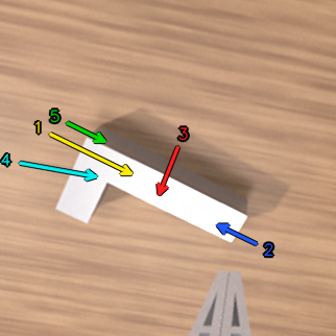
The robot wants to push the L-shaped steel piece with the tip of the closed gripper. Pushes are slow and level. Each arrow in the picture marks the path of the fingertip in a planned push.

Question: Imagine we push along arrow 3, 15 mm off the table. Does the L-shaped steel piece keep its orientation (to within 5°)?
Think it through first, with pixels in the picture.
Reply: The push goes from (177, 147) to (159, 193).
In the picture, it goes mostly down.
The center of mass is at (147, 184).
The push's line passes right of the center of mass.
Pushing down, right of the center of mass, turns it clockwise.
Answer: No
